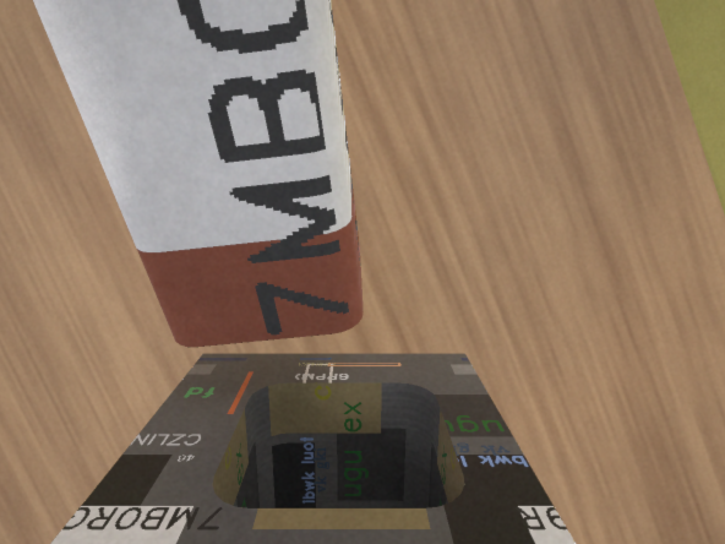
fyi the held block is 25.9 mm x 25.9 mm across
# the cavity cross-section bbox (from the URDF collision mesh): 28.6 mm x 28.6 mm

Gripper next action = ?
Tilt the held block's rear end 8° to the right and 17° away from the viewer, pivoting on its leading end. Shift the held block 8.5 mm to the right and 14.7 mm toward the viewer. Then guide it straight in.
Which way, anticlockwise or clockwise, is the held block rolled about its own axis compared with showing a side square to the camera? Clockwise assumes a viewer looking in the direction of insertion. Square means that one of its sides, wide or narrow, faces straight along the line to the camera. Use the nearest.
Clockwise
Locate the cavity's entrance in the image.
(341, 431)
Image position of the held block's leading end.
(276, 286)
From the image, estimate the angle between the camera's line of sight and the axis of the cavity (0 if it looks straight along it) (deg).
58
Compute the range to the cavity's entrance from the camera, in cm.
6.5 cm
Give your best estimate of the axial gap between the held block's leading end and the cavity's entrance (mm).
16.4
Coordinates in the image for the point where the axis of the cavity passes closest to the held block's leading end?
(340, 314)
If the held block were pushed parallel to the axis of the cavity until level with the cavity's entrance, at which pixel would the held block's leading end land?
(281, 384)
